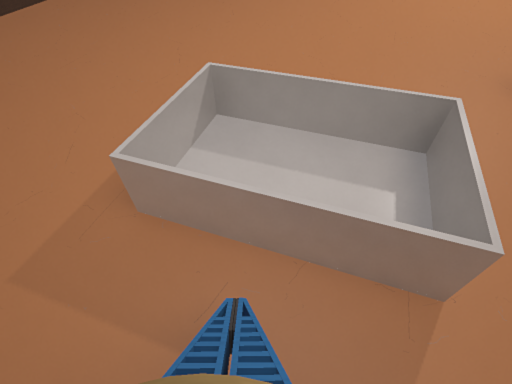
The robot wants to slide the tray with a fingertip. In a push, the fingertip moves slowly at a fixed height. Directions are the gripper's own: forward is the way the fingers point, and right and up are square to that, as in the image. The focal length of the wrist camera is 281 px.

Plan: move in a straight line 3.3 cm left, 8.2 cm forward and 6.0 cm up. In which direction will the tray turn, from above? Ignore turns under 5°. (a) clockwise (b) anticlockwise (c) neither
a
